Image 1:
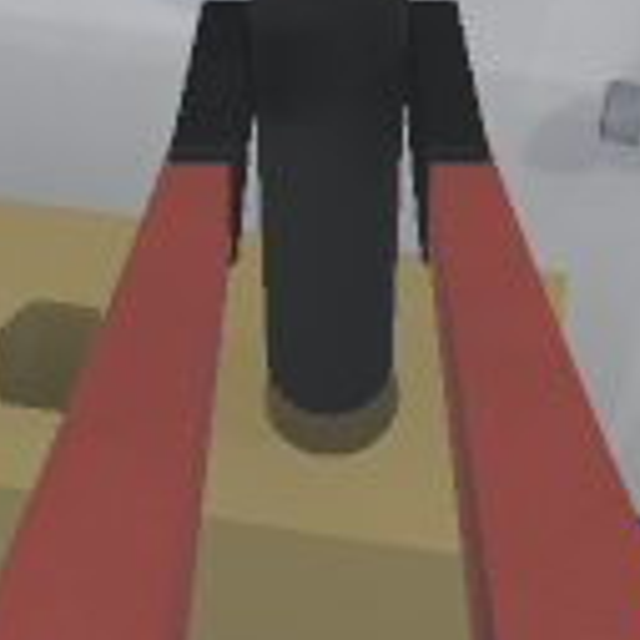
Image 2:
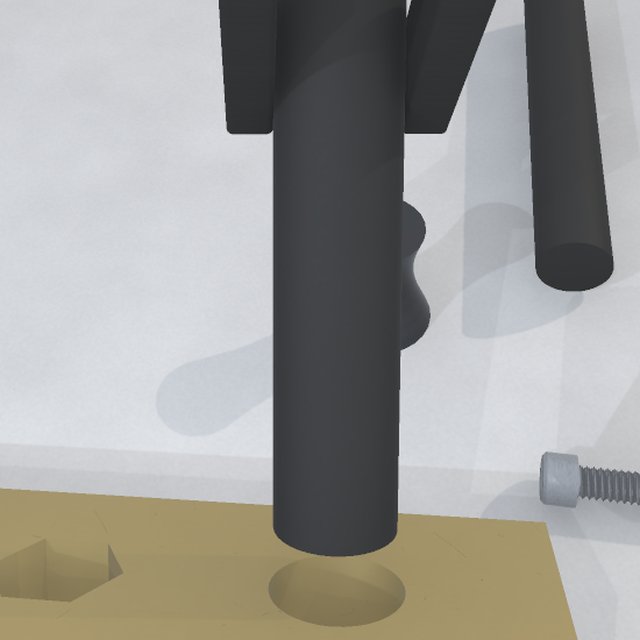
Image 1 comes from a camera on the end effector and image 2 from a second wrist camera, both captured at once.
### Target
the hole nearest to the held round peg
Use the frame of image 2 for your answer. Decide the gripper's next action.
It's lined up and straight, so guide it straight in.
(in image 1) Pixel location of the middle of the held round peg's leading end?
x=329, y=358
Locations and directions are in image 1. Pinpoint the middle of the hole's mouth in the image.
x=331, y=393
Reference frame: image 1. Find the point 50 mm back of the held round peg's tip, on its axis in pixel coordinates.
x=329, y=114
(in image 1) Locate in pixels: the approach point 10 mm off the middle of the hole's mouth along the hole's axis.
x=331, y=353
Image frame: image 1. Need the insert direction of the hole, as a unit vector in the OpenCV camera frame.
[0.00, 0.69, 0.72]
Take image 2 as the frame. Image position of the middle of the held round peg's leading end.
x=335, y=526
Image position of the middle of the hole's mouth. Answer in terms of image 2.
x=336, y=588
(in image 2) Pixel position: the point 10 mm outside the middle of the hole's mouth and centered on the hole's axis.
x=337, y=515
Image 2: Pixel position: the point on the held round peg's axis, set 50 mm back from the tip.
x=338, y=136
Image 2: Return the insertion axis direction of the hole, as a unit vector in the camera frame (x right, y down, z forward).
[0.00, 0.99, 0.14]
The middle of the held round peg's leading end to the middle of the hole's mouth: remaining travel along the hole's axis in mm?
8.3 mm
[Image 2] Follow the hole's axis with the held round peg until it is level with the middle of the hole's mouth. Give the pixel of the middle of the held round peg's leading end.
x=334, y=587
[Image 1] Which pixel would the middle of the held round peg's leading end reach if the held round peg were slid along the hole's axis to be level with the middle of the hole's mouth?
x=329, y=391
